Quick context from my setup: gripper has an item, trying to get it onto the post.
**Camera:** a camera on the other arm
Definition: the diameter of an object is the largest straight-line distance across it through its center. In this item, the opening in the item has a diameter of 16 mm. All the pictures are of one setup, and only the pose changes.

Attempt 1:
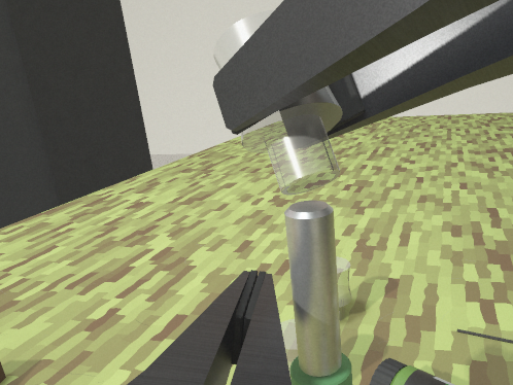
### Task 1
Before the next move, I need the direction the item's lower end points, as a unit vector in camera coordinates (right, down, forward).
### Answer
[0.32, 0.93, -0.17]

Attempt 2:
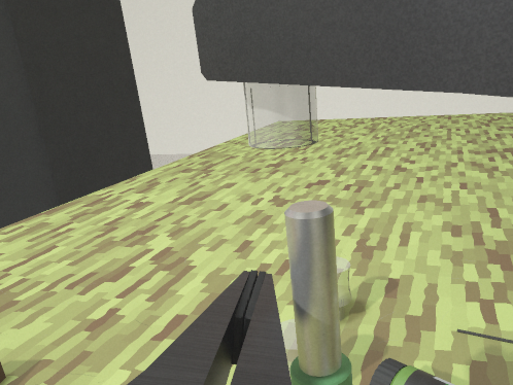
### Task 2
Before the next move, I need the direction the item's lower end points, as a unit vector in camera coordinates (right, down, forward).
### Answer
[0.06, 0.95, 0.29]

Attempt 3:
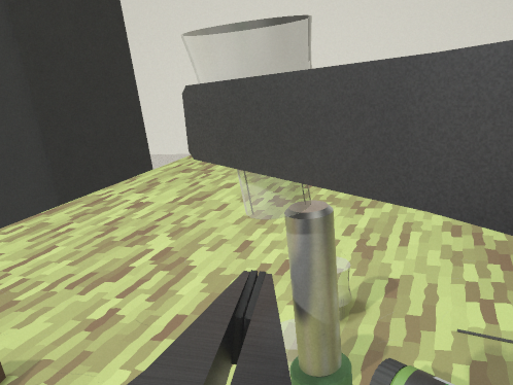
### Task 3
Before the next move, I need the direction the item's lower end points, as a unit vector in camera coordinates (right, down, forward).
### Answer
[0.14, 0.92, 0.36]

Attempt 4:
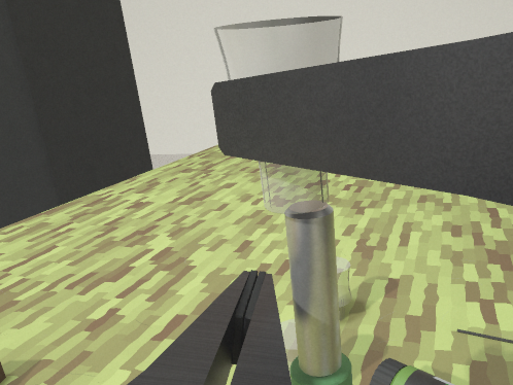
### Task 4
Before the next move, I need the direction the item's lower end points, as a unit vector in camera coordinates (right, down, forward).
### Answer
[0.09, 0.93, 0.37]

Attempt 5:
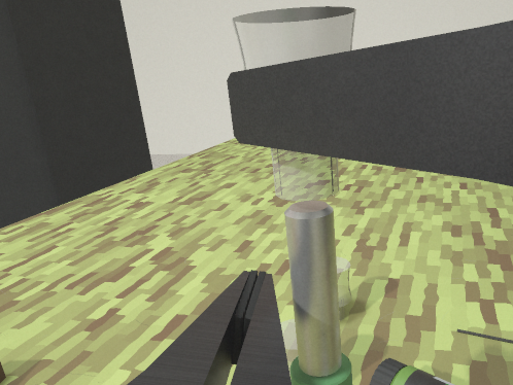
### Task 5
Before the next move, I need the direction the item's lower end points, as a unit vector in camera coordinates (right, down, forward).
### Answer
[0.07, 0.94, 0.33]

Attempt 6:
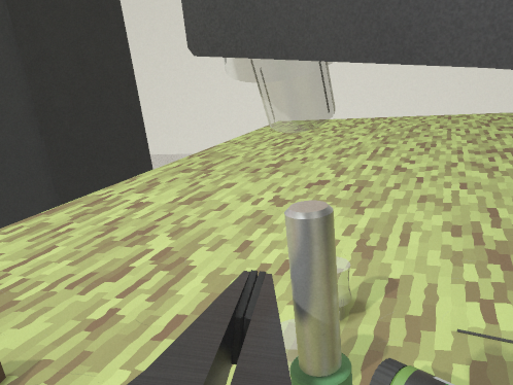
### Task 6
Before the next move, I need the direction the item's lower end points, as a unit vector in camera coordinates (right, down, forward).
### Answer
[0.19, 0.73, 0.66]
